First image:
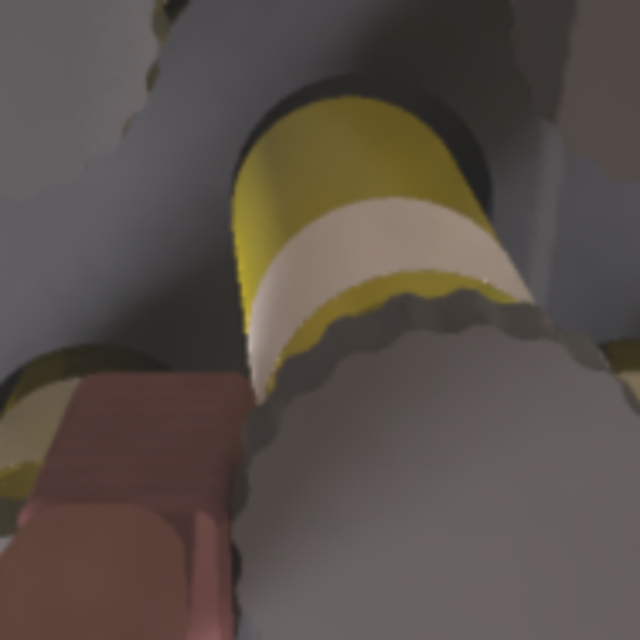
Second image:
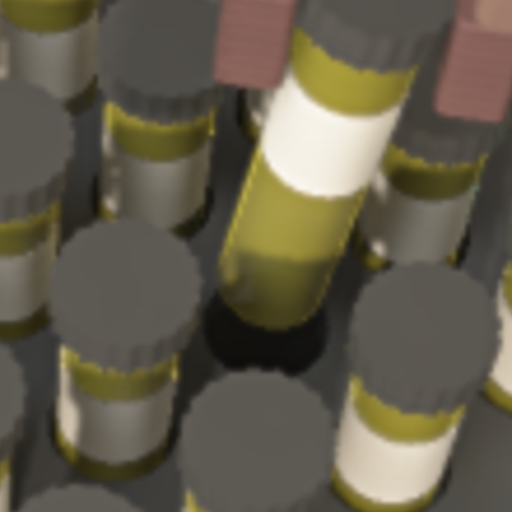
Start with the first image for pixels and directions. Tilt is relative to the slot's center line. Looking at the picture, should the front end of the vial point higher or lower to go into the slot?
higher

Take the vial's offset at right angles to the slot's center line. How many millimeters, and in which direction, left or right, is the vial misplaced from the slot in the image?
0.6 mm, left

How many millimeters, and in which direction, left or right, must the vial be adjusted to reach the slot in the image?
0.6 mm, right

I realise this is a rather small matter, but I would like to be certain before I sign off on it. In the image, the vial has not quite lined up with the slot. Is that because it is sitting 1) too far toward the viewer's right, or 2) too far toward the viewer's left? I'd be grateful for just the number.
2

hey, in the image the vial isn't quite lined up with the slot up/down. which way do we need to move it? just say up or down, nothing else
down

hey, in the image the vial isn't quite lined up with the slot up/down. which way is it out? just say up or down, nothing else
up

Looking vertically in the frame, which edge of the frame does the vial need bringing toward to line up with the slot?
The bottom edge

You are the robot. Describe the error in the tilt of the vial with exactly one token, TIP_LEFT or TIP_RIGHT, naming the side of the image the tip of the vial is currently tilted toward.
TIP_LEFT
